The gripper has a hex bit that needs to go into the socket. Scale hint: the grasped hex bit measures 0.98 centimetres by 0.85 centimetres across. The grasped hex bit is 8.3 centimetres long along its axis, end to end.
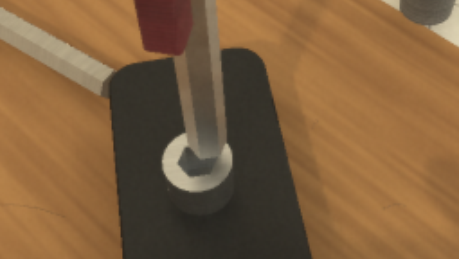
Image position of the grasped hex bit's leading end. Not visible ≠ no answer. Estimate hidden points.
(207, 143)
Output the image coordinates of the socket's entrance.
(197, 160)
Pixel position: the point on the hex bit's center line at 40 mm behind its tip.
(196, 48)
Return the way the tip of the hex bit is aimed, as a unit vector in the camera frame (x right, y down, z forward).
[0.06, 0.57, 0.82]
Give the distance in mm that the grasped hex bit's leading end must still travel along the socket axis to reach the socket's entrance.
5.3 mm
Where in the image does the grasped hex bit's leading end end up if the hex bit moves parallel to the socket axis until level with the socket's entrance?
(209, 154)
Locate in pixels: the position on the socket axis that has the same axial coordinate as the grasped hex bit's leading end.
(195, 149)
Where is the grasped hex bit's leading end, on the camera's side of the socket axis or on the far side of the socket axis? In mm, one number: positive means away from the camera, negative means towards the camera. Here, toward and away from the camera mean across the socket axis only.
1.1
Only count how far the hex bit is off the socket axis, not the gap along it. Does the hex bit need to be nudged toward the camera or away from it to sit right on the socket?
Toward it
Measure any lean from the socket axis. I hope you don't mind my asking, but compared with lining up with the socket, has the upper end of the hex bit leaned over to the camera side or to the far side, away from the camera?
Camera side
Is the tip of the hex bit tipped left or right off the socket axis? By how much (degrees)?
0 degrees
